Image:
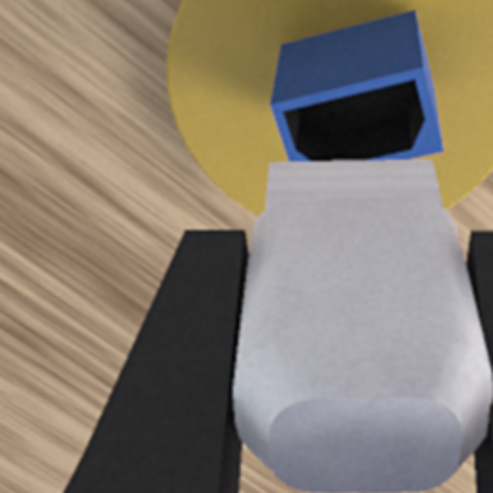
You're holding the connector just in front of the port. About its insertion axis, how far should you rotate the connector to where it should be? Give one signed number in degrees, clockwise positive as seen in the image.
-14.6°

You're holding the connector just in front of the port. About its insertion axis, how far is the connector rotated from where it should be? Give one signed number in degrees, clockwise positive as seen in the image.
+14.6°

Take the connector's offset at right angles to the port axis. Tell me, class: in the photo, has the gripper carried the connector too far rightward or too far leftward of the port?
It has carried it too far leftward.

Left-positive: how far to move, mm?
-1.0 mm

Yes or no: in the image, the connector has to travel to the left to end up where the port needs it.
No

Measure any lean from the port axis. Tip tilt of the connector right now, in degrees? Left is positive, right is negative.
+2.0°

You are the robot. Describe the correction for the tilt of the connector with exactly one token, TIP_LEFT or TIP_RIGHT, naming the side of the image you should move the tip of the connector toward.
TIP_RIGHT

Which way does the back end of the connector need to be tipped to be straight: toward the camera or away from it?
The back end needs to be tipped away from the camera.

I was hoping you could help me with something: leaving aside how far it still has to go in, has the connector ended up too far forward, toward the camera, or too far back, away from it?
forward
